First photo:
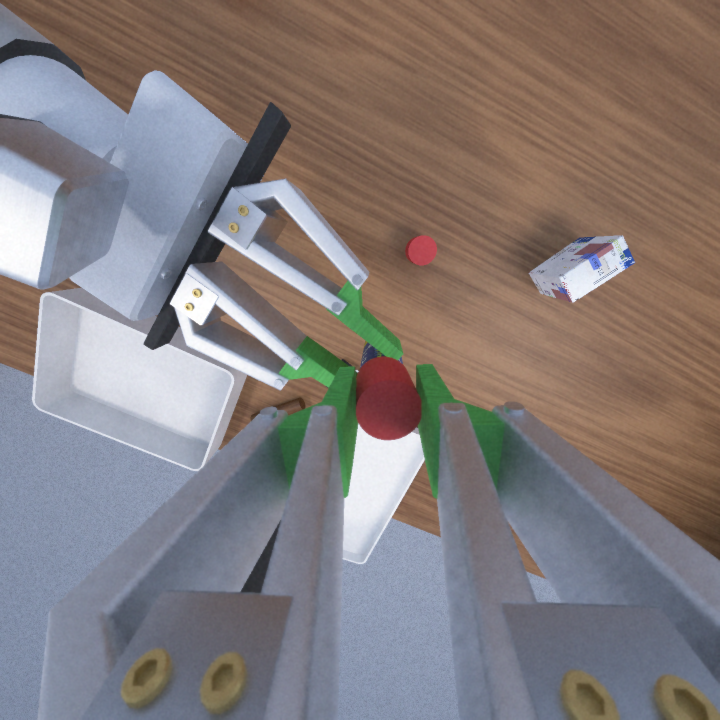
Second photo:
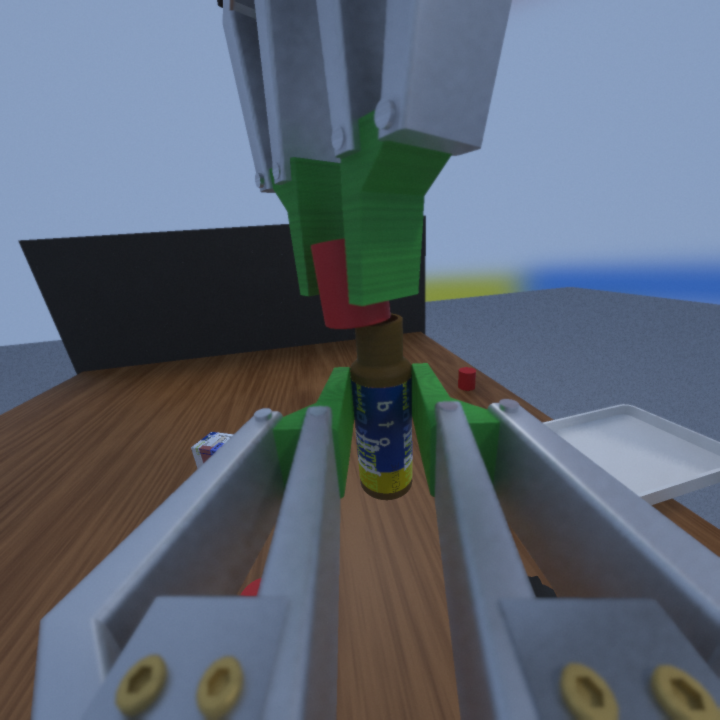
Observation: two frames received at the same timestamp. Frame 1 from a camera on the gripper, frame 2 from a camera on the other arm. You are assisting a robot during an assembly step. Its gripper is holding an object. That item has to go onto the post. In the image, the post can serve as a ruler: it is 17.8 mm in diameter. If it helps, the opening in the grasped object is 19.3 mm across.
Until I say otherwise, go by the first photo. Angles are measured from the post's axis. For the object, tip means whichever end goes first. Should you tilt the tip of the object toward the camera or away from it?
toward

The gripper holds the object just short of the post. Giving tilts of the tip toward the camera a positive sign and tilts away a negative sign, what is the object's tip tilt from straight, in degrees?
-1.6°

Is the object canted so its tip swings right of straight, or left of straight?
Left

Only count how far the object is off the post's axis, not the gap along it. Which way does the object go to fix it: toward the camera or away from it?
Away from the camera, 9 mm.
